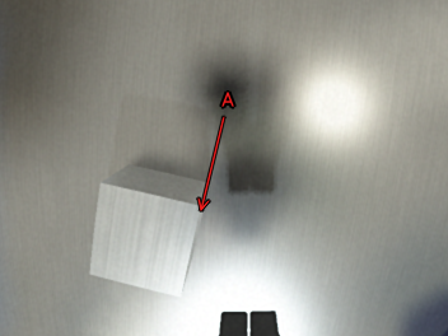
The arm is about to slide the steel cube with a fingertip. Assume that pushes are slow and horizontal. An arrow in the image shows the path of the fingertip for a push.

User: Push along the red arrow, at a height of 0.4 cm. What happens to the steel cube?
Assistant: It slides, and turns clockwise by about 25° (seen from above).
